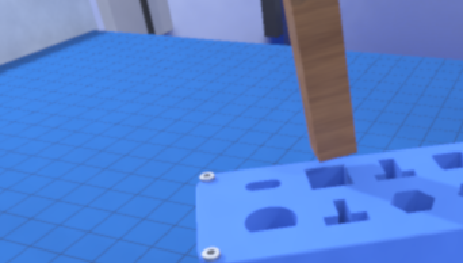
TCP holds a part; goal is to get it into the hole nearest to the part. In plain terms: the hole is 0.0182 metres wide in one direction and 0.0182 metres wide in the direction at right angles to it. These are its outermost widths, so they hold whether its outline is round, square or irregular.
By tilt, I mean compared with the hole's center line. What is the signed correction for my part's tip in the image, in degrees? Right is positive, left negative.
-7.1°
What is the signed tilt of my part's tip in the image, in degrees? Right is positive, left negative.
7.1°
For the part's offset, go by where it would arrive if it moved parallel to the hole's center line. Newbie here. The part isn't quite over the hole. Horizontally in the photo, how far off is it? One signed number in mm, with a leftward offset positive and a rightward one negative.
-2.7 mm
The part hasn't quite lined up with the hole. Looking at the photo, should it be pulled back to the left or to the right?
It should be pulled back to the left.
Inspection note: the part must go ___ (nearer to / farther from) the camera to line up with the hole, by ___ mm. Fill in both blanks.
Nearer to, 7.8 mm
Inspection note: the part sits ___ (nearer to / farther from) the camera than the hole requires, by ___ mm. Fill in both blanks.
Farther from, 7.8 mm
